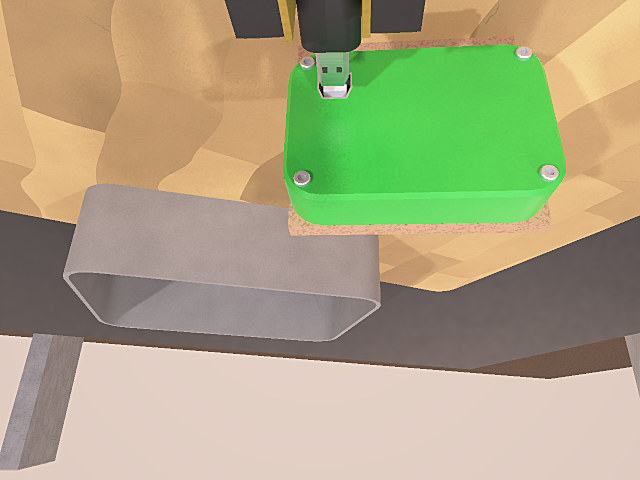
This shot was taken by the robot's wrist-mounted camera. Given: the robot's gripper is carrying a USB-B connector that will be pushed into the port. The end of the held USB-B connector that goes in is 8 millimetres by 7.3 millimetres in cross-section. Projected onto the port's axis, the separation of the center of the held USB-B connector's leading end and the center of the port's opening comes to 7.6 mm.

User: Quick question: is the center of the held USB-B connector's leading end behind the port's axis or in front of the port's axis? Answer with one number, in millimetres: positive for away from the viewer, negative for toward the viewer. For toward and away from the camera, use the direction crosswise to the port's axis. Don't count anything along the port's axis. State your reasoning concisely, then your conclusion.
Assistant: Leading end at (333, 76), port at (334, 85)
Gap along the axis ≈ 7.6 mm
Pushed straight in, it lands at (334, 96)
Its miss has a component of 10.3 px toward the viewer
Scale that way ≈ 2.81 px/mm
Offset = 10.3 / 2.81 = 3.7 mm
So: -3.7
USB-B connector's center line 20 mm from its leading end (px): (329, 7)
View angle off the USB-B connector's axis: 45°
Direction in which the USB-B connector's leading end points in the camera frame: [0.07, 0.42, 0.90]
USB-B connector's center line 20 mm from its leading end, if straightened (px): (328, 9)
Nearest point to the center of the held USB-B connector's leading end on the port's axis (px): (333, 65)
